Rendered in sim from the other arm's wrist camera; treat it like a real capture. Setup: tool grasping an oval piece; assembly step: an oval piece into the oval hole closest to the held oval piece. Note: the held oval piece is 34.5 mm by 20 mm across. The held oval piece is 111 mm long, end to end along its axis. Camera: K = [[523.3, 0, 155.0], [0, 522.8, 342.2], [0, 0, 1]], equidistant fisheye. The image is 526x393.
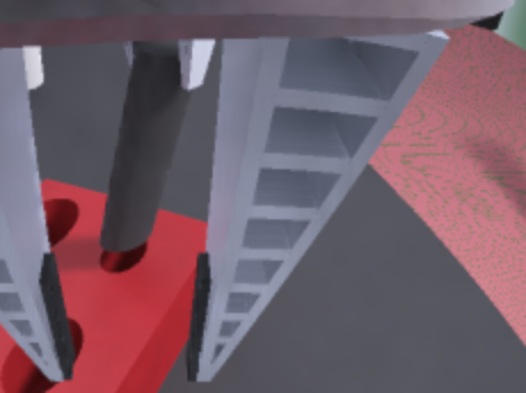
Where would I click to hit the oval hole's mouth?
[124, 252]
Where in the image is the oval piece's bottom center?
[126, 234]
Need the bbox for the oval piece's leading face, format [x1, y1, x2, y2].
[99, 217, 152, 251]
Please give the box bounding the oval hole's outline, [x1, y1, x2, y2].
[99, 233, 147, 273]
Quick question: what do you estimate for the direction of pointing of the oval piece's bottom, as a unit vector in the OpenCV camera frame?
[-0.20, 0.54, 0.82]
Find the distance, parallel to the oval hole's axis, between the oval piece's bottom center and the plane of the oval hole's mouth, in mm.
14.0 mm
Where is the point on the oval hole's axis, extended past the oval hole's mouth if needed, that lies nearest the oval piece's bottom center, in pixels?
[123, 232]
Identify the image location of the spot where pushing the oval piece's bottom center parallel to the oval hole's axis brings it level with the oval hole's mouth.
[127, 254]
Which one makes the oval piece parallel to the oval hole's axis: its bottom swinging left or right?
right
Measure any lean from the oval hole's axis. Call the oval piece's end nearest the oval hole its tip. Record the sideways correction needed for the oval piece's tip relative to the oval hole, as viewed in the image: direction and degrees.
Right, 10°
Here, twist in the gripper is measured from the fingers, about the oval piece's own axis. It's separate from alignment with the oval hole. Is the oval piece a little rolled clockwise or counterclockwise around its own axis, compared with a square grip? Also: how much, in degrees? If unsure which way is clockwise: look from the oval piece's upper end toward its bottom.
1 deg counterclockwise
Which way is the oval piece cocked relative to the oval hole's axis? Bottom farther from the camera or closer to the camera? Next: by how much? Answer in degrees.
7 deg farther
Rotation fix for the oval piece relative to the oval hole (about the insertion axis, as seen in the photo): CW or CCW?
CCW
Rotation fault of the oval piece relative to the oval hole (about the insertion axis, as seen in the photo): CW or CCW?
CW
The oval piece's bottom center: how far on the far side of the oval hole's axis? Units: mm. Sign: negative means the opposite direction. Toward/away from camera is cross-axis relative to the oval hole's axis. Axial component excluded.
-1.8
